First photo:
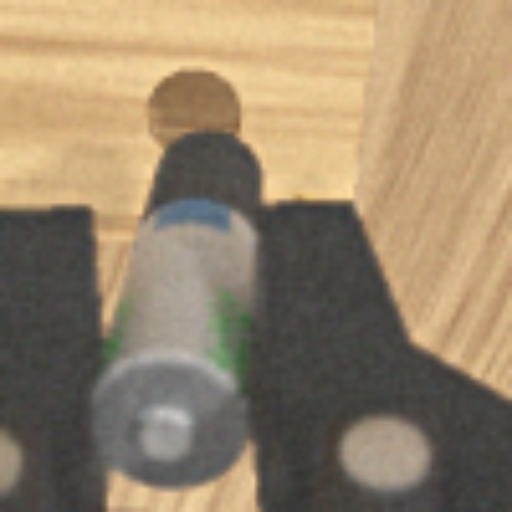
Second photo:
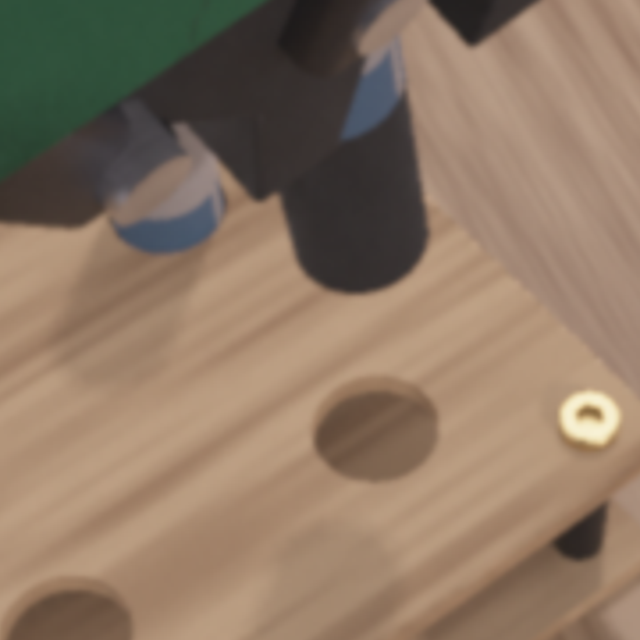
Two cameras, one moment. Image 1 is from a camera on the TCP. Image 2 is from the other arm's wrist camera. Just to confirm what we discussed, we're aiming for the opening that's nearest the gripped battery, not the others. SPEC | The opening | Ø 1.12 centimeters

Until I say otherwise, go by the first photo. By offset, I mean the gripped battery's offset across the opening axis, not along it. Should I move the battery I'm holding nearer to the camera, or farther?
I should move it farther.

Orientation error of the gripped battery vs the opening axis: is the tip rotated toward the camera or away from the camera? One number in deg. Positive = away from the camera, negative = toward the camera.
0.6

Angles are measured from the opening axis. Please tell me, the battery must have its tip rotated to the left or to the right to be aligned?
To the left.

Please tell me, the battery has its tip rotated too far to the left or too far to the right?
Too far to the right.
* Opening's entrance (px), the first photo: (194, 114)
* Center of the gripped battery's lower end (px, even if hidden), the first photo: (209, 179)
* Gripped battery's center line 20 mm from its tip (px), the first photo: (194, 266)
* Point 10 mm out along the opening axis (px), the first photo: (196, 143)
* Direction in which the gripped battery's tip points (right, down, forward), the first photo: [0.06, -0.33, 0.94]
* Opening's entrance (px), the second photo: (375, 428)
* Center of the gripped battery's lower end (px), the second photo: (361, 240)
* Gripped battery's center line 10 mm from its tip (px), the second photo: (344, 158)
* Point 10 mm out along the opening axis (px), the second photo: (369, 360)
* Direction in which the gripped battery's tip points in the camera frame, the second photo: [0.11, 0.45, 0.89]
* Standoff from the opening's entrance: 24 mm
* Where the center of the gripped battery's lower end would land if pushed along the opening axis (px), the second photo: (375, 415)
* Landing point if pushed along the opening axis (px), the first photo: (202, 106)
